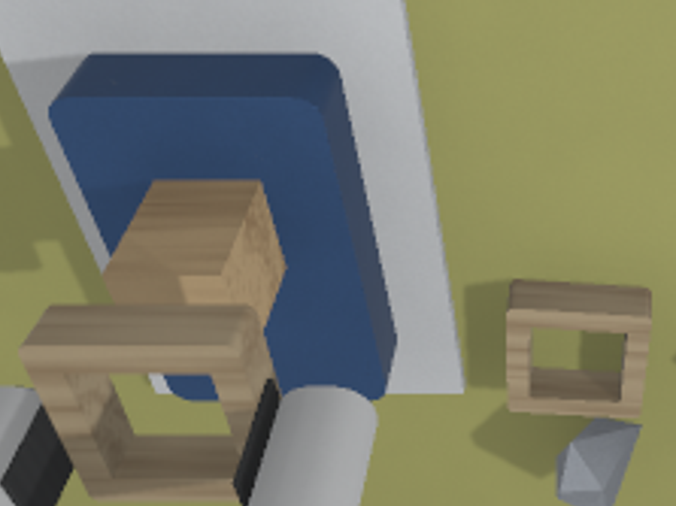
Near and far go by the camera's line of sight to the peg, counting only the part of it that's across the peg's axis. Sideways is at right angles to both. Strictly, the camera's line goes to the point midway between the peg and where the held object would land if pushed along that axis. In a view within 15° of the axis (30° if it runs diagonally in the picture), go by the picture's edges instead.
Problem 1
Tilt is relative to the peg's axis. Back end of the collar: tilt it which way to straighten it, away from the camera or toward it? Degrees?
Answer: Away from the camera, 4°

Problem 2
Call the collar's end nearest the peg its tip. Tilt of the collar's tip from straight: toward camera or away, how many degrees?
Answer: Away, 4°

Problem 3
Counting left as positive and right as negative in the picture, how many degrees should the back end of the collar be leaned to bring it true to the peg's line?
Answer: -2°

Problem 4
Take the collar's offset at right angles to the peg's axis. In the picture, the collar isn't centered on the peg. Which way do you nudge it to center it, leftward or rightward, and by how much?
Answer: Leftward, 3 mm

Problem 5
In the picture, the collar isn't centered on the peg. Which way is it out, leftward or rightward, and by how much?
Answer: Rightward, 3 mm

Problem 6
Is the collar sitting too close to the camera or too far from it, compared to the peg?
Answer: Too close

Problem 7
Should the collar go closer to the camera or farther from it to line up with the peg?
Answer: Farther
